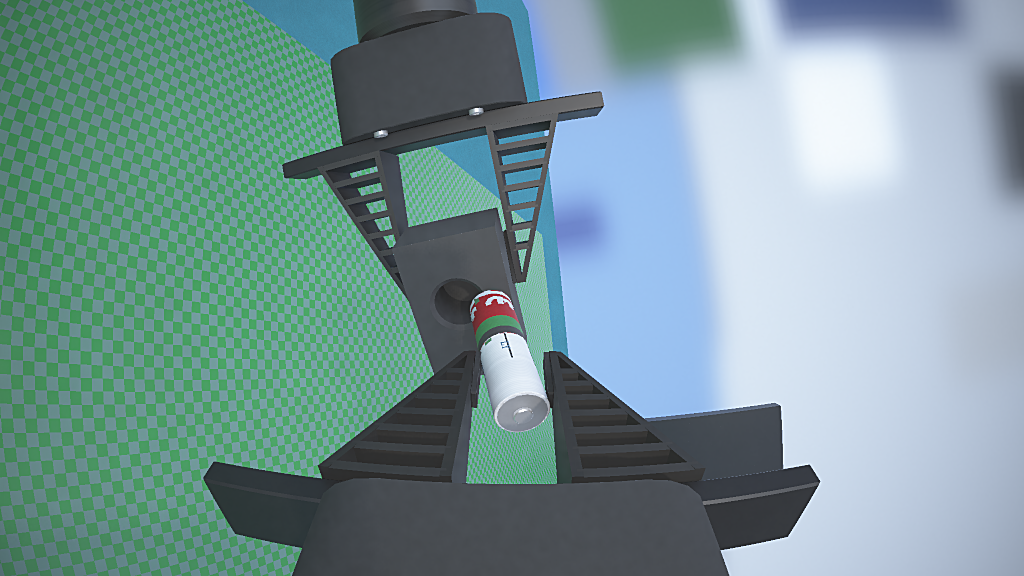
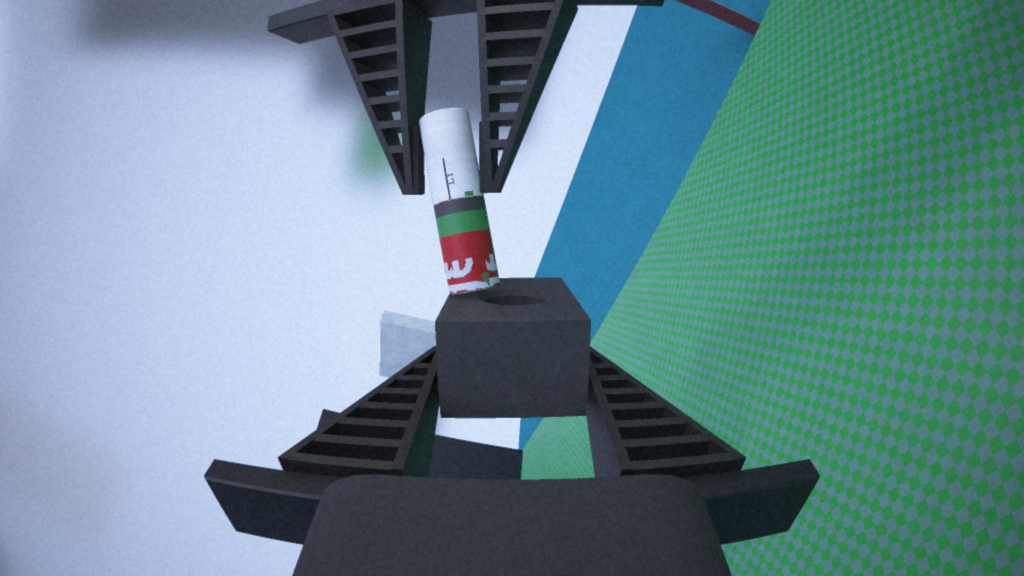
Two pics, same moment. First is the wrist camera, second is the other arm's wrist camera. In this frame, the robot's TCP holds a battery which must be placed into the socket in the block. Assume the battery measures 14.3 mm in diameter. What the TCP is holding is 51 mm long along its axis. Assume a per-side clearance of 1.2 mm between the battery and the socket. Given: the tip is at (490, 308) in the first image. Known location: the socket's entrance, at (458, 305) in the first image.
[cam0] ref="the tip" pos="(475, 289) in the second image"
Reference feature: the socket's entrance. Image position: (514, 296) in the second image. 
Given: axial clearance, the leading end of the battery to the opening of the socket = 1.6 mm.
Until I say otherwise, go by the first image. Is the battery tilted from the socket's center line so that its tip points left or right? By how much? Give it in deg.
Left, 12 degrees
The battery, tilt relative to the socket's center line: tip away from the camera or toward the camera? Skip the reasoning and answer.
Toward
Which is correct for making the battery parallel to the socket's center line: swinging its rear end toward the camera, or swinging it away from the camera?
Toward
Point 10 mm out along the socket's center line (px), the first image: (455, 319)
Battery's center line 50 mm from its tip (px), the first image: (522, 413)
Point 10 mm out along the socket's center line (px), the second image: (514, 260)
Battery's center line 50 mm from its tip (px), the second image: (443, 116)
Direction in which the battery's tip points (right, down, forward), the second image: [0.18, 0.98, 0.07]
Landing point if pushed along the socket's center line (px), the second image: (475, 295)
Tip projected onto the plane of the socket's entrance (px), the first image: (491, 306)
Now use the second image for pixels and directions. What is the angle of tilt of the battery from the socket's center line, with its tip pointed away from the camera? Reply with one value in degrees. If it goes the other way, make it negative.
-8
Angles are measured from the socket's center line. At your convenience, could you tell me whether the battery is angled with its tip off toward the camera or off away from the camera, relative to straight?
Toward
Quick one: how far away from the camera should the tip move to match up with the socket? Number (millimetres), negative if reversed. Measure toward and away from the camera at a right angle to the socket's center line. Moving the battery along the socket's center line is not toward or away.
-3
